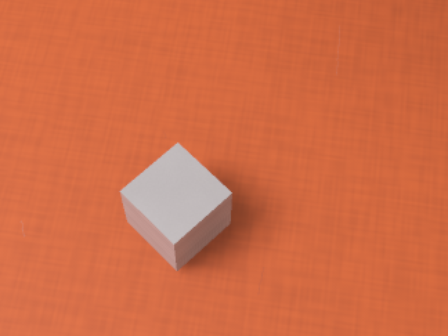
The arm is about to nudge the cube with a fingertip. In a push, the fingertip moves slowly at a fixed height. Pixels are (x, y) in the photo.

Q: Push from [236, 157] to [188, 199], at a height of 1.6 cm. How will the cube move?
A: It slides along with almost no turn.
